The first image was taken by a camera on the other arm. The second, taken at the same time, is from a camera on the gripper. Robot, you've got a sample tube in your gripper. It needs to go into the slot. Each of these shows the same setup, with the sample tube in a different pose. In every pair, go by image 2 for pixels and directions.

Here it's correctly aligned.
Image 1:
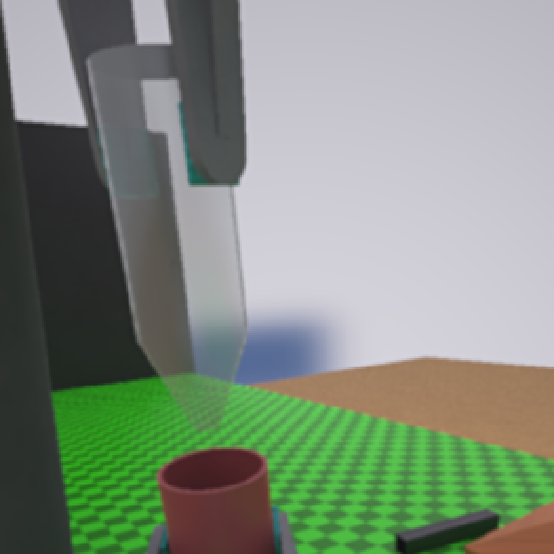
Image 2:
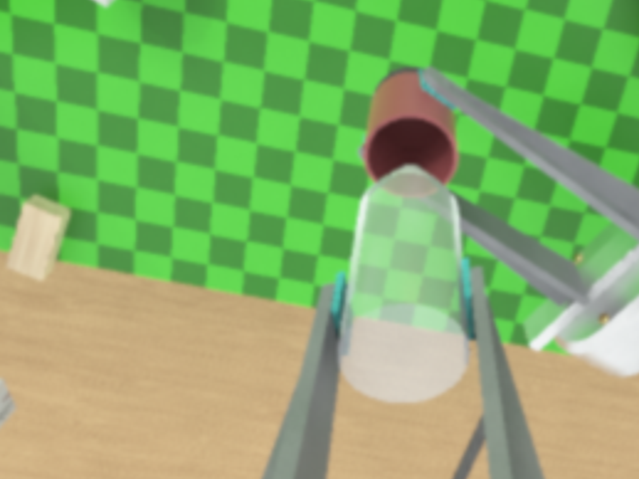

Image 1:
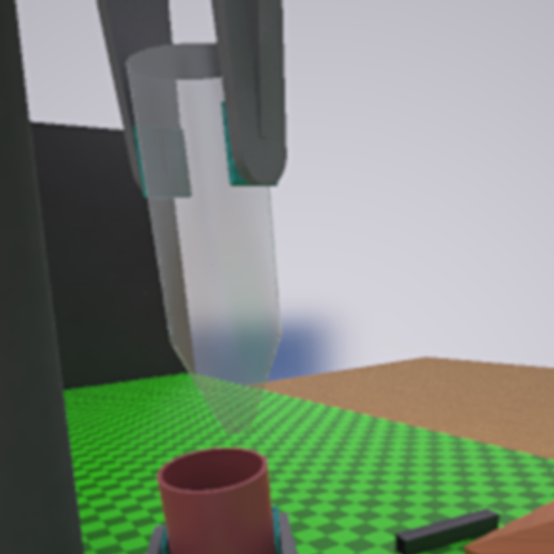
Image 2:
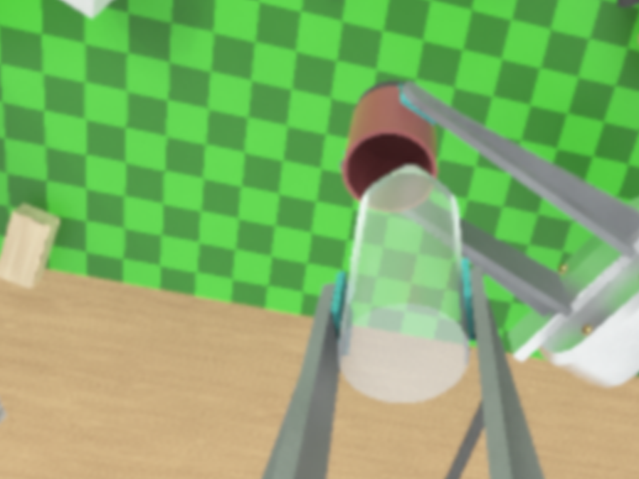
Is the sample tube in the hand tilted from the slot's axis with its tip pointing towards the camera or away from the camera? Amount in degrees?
0°

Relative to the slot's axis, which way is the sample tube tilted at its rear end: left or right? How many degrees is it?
0°

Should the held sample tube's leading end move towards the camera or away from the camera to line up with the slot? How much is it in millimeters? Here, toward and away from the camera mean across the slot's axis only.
Away, 5.6 mm
